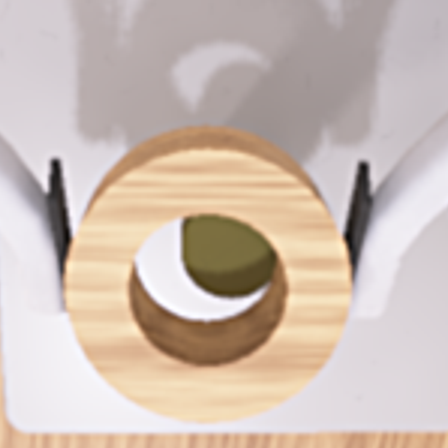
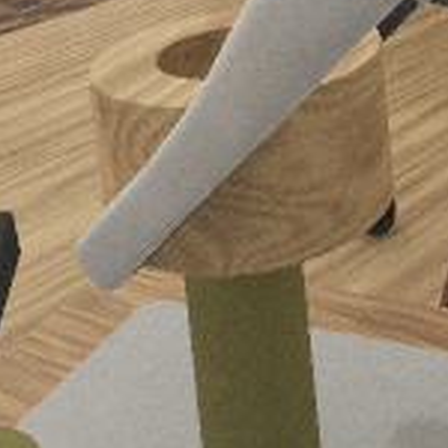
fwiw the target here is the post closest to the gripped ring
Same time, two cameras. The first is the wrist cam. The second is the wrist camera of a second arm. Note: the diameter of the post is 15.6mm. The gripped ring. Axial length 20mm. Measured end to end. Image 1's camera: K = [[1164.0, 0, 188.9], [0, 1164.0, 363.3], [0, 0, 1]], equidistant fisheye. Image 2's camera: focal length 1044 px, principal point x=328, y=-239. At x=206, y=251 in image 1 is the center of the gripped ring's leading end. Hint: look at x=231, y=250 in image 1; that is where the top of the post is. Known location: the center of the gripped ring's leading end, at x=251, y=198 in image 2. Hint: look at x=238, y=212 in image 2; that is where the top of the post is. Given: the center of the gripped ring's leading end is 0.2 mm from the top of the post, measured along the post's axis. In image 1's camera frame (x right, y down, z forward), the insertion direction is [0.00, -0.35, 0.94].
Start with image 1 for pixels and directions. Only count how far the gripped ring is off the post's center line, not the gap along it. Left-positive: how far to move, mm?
-3.8 mm

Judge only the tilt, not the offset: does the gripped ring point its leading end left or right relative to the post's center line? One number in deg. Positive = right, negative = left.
0
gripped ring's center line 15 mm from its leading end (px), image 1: x=207, y=280
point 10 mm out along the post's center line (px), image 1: x=233, y=269
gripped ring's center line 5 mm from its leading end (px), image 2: x=247, y=162
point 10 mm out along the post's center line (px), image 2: x=230, y=138
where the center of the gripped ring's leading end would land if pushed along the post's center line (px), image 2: x=251, y=199
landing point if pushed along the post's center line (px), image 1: x=206, y=251

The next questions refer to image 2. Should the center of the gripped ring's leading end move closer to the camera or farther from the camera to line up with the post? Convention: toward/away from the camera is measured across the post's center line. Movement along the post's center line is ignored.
closer

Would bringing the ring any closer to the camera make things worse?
No
